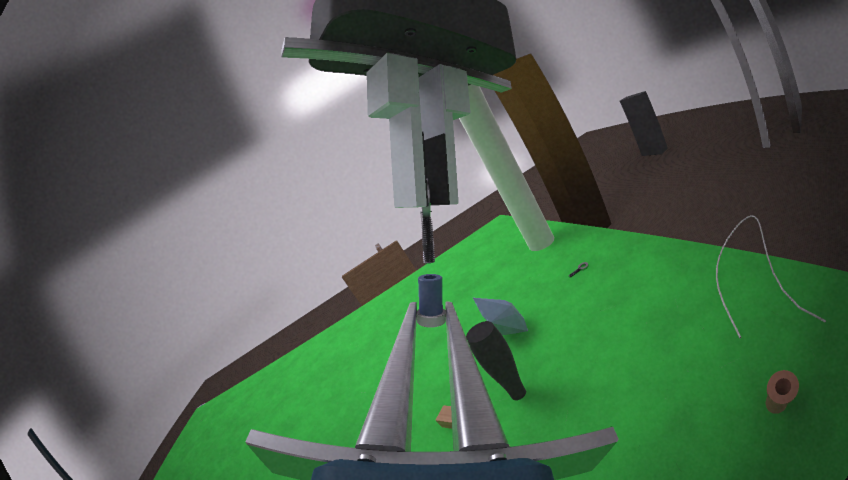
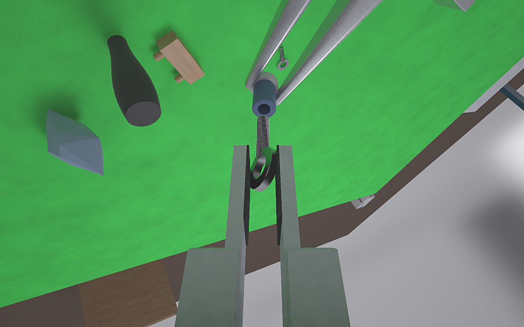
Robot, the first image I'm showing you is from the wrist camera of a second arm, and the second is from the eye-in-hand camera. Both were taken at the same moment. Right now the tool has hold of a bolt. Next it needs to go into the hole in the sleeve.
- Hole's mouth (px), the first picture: (430, 277)
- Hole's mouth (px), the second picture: (264, 109)
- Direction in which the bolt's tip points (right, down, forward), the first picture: [0.06, 0.99, 0.12]
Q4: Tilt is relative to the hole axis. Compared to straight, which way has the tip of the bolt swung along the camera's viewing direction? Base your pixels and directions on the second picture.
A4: Toward the camera
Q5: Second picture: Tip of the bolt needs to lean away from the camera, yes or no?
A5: Yes
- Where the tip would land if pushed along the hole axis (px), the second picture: (263, 110)
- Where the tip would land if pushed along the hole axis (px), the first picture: (429, 276)
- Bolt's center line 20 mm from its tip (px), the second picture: (263, 149)
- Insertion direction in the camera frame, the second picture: [0.01, -0.72, 0.70]
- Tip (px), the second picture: (263, 119)
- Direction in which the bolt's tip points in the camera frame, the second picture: [0.00, -0.75, 0.66]
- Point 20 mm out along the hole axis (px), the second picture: (263, 135)
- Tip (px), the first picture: (429, 262)
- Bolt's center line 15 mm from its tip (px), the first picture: (427, 231)
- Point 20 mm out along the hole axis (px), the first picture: (429, 236)
